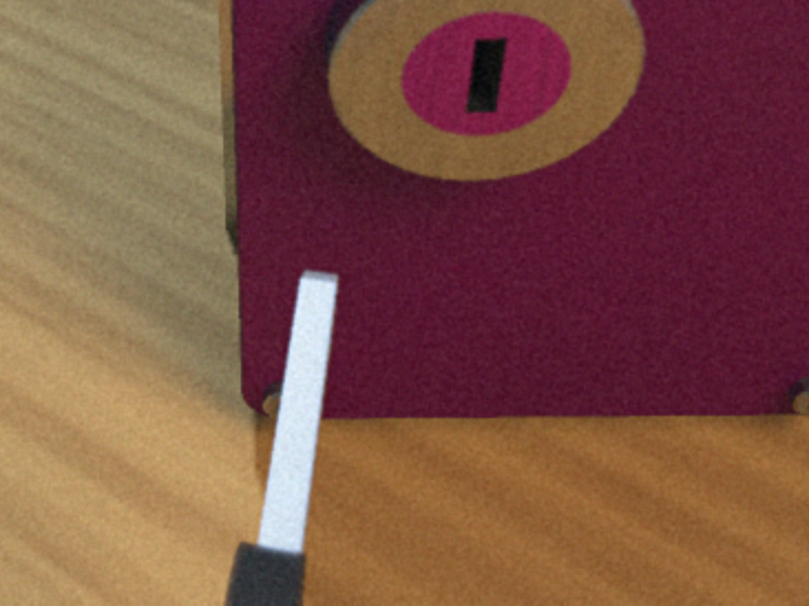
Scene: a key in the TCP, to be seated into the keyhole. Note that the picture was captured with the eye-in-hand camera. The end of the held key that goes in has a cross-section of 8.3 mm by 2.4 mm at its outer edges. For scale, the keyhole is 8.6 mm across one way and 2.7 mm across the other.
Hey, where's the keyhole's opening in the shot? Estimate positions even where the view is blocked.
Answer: (485, 76)
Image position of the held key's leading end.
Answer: (320, 284)
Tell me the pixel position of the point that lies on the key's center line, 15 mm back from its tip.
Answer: (293, 475)
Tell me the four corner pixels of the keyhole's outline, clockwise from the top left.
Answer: (474, 38), (507, 37), (496, 112), (465, 113)
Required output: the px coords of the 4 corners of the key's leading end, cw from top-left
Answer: (305, 270), (338, 275), (336, 297), (304, 292)
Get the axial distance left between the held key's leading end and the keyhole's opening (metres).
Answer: 0.020 m
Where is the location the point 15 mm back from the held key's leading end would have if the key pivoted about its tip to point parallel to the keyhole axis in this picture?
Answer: (335, 479)
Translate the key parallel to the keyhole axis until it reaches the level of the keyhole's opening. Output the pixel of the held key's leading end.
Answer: (307, 96)
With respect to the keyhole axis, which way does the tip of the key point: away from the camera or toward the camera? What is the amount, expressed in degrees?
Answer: away, 2 degrees
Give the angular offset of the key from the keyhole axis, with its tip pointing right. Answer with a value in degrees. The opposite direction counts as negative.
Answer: 10
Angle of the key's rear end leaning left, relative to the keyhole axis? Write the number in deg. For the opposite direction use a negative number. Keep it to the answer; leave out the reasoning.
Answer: 10
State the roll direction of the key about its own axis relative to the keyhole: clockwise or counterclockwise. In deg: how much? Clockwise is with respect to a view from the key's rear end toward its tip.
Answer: clockwise, 1 degree
